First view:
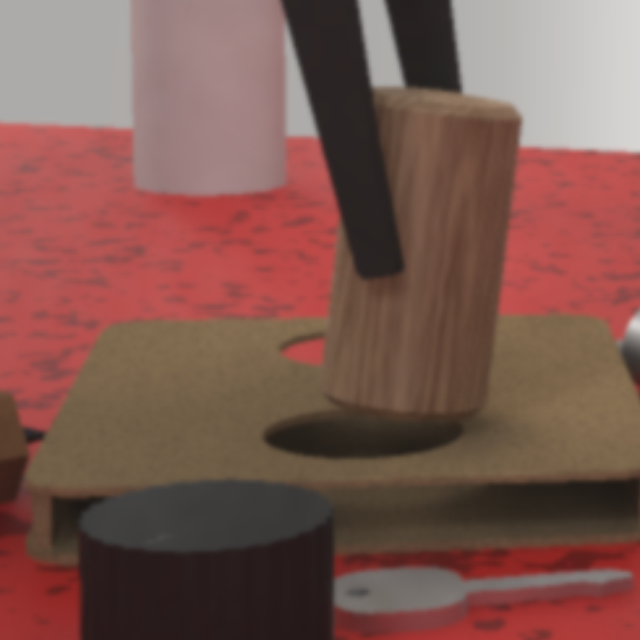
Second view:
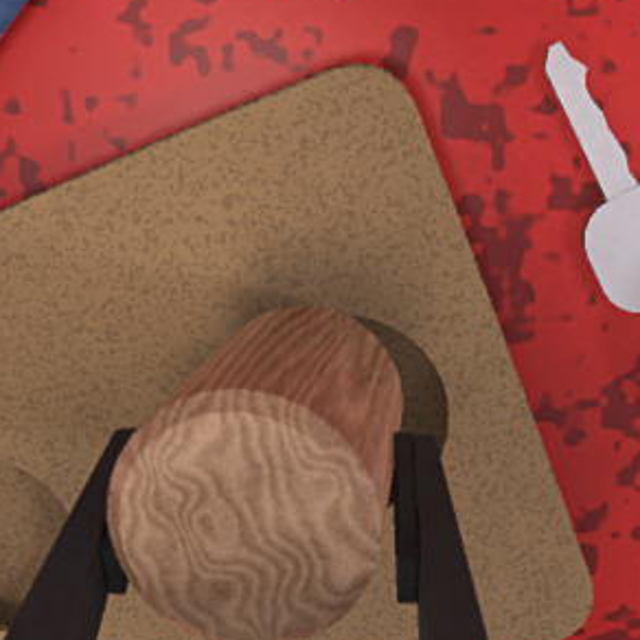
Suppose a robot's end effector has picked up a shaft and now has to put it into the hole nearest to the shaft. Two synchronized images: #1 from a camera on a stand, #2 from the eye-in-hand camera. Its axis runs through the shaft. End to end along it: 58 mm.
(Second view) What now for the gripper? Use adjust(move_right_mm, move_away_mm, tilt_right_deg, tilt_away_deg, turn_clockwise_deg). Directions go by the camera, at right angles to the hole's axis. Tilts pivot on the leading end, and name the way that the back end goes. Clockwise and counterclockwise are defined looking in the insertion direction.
adjust(5.8, 4.9, 5, 5, 0)

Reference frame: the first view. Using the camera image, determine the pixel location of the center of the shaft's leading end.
(402, 404)

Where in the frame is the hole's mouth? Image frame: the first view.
(363, 432)

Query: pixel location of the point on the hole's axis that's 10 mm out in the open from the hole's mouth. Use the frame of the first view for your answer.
(363, 379)

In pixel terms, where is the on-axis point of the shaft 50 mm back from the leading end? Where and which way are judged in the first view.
(434, 141)

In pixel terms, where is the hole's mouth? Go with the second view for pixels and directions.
(340, 420)

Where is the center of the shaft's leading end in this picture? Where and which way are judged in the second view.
(306, 398)

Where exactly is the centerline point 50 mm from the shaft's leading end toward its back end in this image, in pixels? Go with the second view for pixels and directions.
(251, 505)

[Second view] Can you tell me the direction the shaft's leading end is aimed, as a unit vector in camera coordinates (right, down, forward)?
[0.08, -0.16, 0.98]

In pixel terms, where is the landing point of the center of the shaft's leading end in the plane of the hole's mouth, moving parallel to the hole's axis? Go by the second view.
(308, 389)

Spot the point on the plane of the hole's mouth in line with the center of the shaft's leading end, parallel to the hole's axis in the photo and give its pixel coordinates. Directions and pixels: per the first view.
(402, 427)

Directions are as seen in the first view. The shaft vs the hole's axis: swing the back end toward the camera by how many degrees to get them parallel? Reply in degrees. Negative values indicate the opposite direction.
2
